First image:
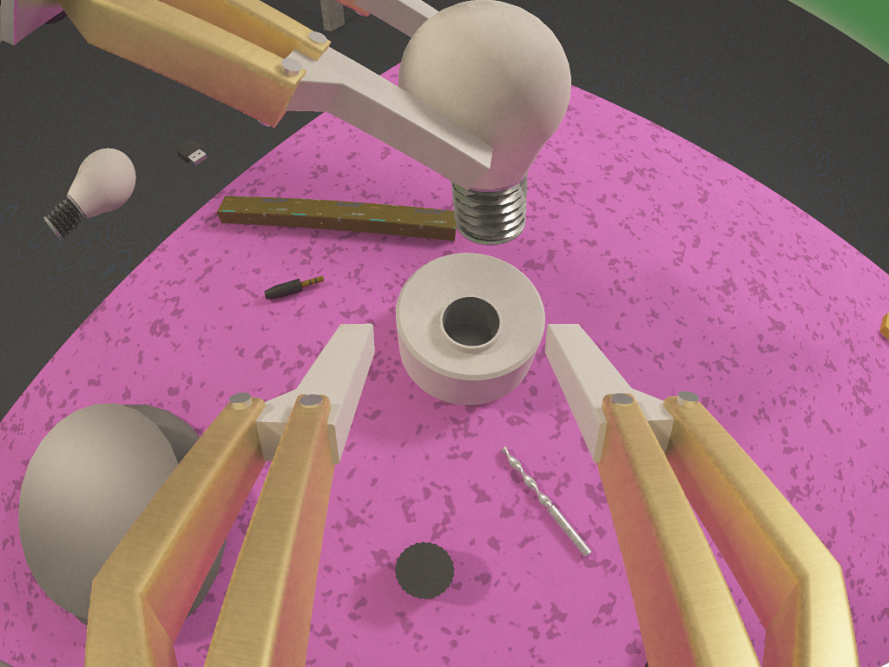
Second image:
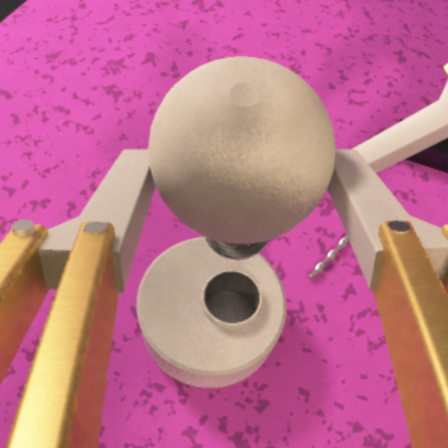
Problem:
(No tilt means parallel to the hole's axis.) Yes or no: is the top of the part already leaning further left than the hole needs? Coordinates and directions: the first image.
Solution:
yes

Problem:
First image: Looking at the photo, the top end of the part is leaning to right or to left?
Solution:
left

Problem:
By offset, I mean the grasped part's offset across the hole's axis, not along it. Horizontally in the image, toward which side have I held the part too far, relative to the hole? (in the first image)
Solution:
The right.

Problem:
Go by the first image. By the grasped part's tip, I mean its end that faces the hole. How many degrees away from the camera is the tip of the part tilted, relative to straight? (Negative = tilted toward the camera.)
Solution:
-4°

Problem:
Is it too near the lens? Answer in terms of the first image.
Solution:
No

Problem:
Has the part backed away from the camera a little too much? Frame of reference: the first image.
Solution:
Yes
